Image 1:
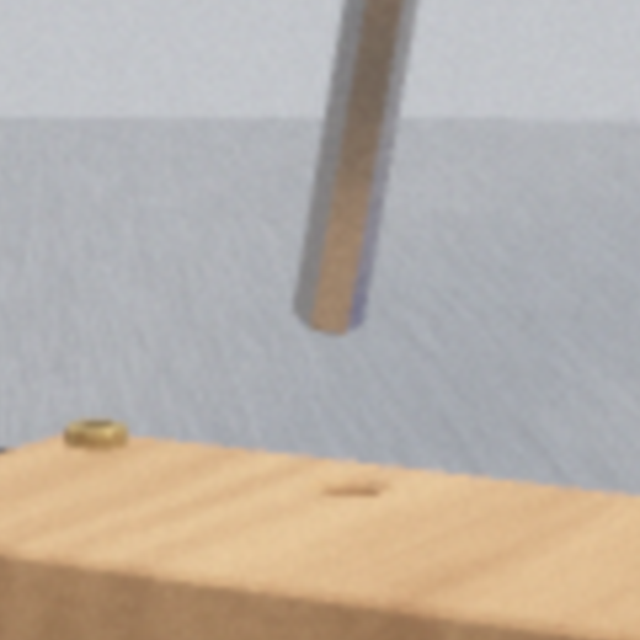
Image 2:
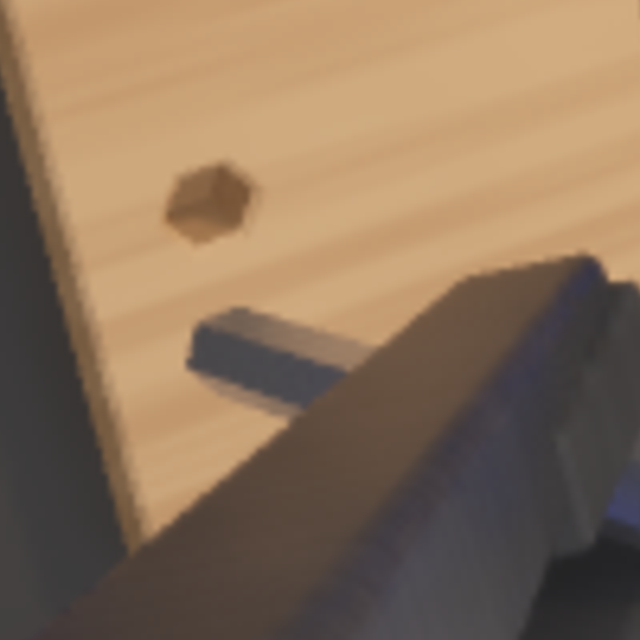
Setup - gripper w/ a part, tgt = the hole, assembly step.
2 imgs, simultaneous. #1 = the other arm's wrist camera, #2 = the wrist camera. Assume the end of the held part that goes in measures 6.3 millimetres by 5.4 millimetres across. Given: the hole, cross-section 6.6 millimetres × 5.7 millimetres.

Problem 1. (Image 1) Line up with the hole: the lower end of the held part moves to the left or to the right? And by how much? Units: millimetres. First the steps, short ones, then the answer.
Leading end at (326, 321), hole at (349, 486)
Gap along the axis ≈ 12.7 mm
Pushed straight in, it lands at (327, 472)
Its miss has a component of 22.3 px to the left
Scale that way ≈ 11.78 px/mm
Offset = 22.3 / 11.78 = 1.9 mm
Answer: 1.9 mm right

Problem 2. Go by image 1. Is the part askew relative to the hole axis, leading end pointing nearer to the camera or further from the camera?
further

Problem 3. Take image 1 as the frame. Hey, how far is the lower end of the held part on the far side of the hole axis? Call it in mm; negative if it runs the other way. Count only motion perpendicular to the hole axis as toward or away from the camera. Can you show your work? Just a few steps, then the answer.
Image 1: leading end at (326, 321), hole at (349, 486)
Image 2: leading end at (225, 349), hole at (212, 208)
Let g be the gap along the axis, d the offset away from image 1's camera, and s the offset to the right in image 1
s ≈ -1.9 mm
In image 1 it looks 13.6 mm out along the axis: 0.98 g + 0.19 d = 13.6
In image 2 it looks -5.6 mm across the axis (right is positive): -1.0 d - 0.03 s = -5.6
Solving: g = 12.8 mm, d = 5.7 mm
Answer: 5.7

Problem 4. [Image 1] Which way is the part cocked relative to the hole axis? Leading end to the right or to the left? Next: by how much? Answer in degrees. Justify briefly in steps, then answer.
Leading end at (326, 321)
20 mm back along its center line: (363, 102)
If it were straight, that would be at (326, 87)
The difference has a component of 37.5 px to the right
At about 11.65 px/mm, that's 37.5 / 11.65 = 3.2 mm
Its rear end leans asin(3.2 / 20) = 9° that way, so its leading end points to the left
Answer: 9° left
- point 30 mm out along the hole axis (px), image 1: (348, 126)
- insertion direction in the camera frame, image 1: [-0.01, 1.00, -0.09]
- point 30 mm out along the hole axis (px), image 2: (367, 380)
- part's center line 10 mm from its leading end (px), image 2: (286, 369)
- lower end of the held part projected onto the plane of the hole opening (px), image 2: (166, 278)

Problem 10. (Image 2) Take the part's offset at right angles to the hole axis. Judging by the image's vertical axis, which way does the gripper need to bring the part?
Up

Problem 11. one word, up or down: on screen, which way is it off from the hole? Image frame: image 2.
down
